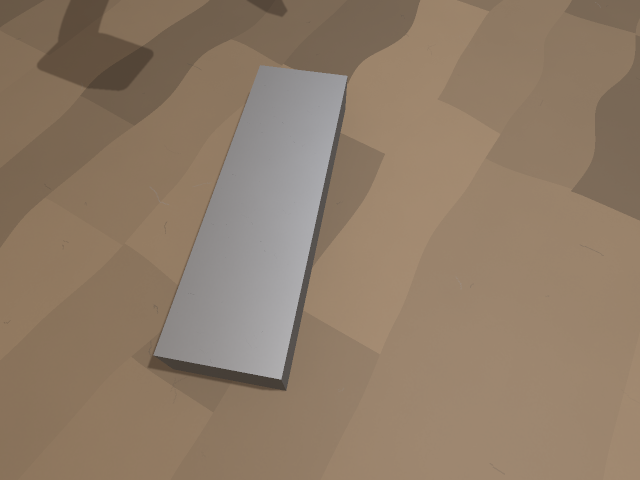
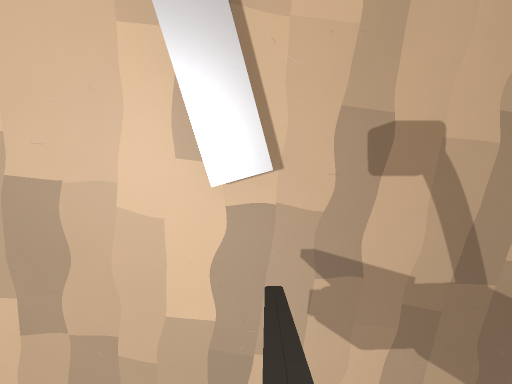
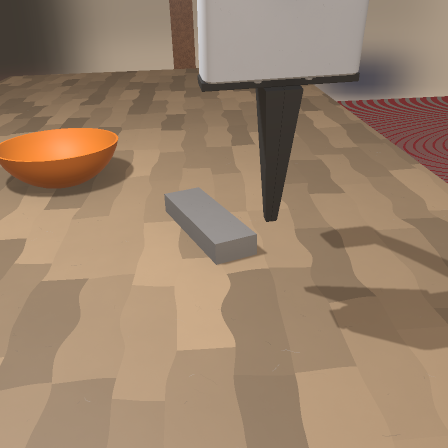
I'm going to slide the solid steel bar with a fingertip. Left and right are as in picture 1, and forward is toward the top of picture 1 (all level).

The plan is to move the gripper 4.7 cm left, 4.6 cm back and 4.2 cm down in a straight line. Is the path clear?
Yes
